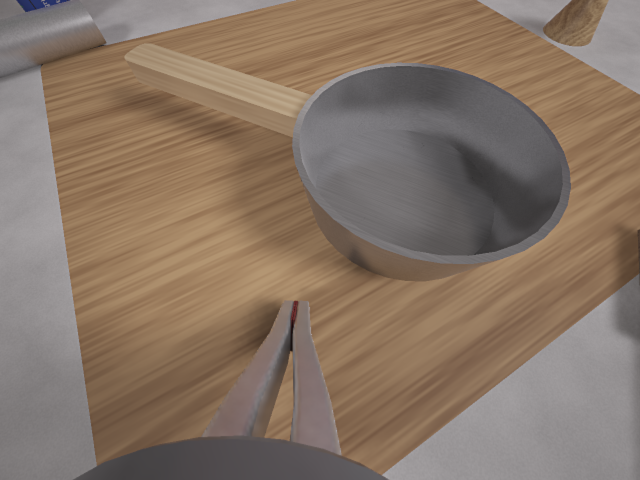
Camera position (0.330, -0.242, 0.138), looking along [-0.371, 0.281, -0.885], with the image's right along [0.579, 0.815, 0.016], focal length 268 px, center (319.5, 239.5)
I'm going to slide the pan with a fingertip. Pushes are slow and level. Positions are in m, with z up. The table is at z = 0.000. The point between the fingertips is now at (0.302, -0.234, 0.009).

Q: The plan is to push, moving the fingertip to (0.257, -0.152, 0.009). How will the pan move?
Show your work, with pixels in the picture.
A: The push goes from (295, 315) to (366, 178).
In the picture, it goes mostly up.
The center of mass is at (392, 171). Projected to the push's height, it's at (389, 179).
The push's line passes left of the center of mass.
Pushing up, left of the center of mass, turns it clockwise.
Answer: It slides, and turns clockwise by about 10° (seen from above).

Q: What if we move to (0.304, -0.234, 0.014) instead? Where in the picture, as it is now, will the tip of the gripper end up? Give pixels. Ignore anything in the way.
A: (297, 316)
